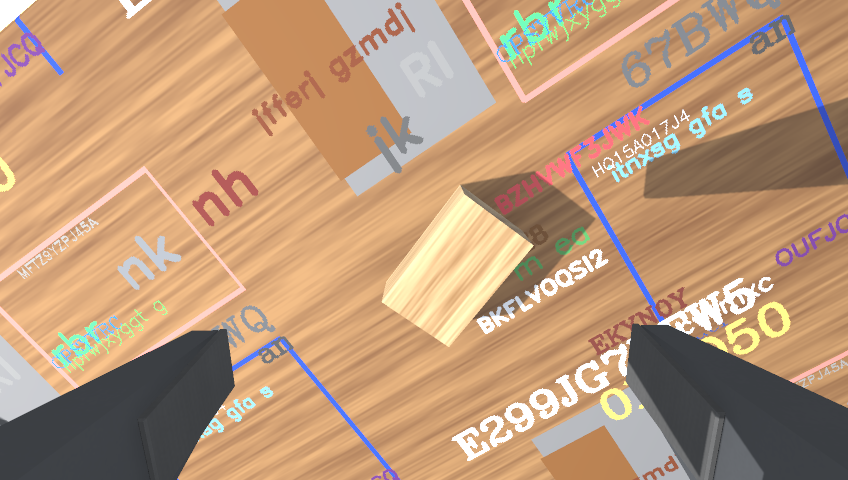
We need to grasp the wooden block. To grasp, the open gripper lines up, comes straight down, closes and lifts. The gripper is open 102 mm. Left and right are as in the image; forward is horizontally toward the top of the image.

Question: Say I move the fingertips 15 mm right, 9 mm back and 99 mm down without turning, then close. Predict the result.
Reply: It's held firmly, and lifts cleanly.

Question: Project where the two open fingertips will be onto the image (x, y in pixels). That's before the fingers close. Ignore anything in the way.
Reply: [350, 265] and [570, 262]

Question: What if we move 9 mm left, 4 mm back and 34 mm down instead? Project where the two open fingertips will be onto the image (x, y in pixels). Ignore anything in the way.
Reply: [247, 314] and [557, 310]

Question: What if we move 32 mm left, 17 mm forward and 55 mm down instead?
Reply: [197, 236] and [480, 232]

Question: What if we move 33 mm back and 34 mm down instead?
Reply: [280, 392] and [576, 389]

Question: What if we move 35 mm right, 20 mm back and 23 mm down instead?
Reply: [377, 375] and [700, 372]
